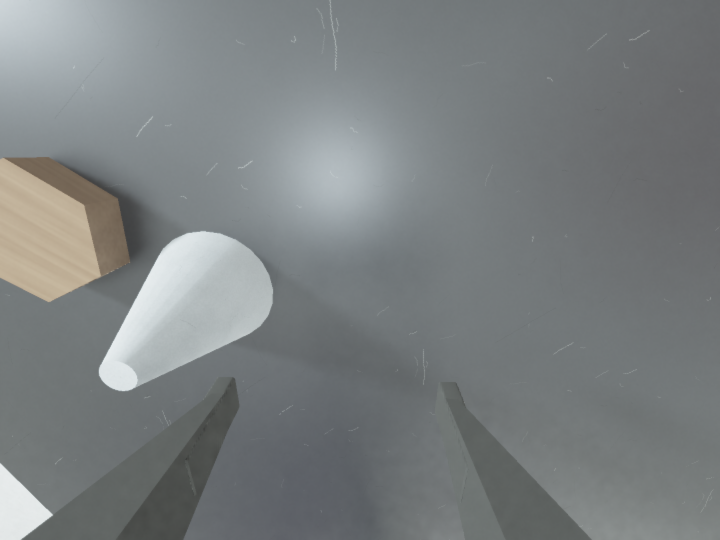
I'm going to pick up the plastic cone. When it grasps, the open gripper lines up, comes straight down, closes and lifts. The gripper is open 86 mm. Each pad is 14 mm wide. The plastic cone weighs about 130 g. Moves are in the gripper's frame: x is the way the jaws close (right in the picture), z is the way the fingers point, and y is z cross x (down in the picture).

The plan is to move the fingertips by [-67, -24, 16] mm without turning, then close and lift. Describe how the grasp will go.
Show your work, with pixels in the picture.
Open fingertips: [98, 322] and [285, 326]
Their height above the table: 54 mm
Way in: clear.
The fingers overlap it by 26 mm from their tips.
Width at the pads: 33 mm
Once gripped, the pads press on it about 20° from head-on.
Weight: about 130 g
Center of mass: [193, 307], 7 mm horizontally from the middle of where it's gripped
The pads can hold that.
Answer: It's held firmly, and lifts cleanly.
